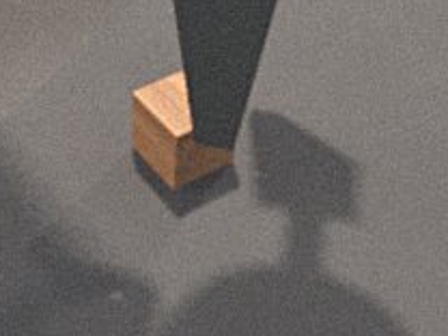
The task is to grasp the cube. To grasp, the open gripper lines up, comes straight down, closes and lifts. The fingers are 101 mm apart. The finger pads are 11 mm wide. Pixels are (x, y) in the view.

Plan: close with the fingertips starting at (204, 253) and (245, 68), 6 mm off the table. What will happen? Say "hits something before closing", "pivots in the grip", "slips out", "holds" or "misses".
slips out
